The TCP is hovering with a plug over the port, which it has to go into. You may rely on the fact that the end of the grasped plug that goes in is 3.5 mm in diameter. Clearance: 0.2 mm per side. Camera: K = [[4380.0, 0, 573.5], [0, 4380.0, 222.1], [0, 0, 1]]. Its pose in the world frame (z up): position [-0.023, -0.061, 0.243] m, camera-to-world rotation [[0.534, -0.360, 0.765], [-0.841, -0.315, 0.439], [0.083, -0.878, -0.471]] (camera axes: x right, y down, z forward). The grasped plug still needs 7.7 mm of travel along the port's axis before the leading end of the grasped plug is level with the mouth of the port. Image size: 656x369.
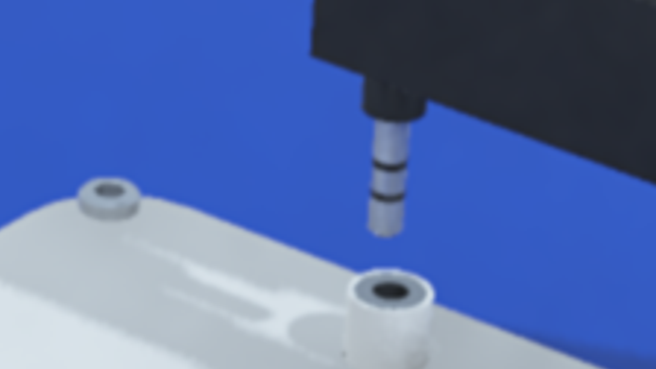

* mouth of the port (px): (390, 291)
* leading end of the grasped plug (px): (385, 231)
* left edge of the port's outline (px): (371, 289)
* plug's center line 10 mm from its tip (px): (391, 144)
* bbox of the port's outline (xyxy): [371, 281, 409, 300]
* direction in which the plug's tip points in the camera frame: [-0.08, 0.88, 0.47]
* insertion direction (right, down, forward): [-0.08, 0.88, 0.47]
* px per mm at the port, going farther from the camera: 4.8
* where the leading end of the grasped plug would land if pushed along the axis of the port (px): (380, 298)

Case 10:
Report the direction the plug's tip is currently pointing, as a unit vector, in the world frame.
[0.00, 0.00, -1.00]

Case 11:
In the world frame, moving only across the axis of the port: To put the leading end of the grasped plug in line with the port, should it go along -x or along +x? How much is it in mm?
1.8 mm +x

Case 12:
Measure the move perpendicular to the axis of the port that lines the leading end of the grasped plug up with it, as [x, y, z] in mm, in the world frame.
[1.8, 0.0, 0.0]

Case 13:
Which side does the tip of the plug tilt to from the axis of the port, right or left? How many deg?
0°

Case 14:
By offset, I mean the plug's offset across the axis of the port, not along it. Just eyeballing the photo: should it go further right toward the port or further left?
It should go further right.

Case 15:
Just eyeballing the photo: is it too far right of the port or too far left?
It's too far left.
